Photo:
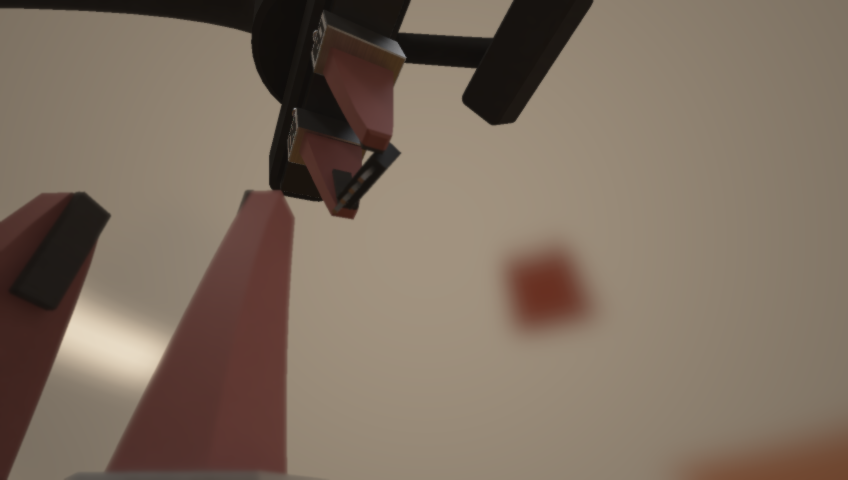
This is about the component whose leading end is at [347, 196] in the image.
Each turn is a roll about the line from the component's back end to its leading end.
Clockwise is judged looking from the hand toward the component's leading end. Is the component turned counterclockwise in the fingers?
yes
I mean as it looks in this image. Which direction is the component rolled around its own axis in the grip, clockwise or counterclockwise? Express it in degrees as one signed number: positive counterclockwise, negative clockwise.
-14
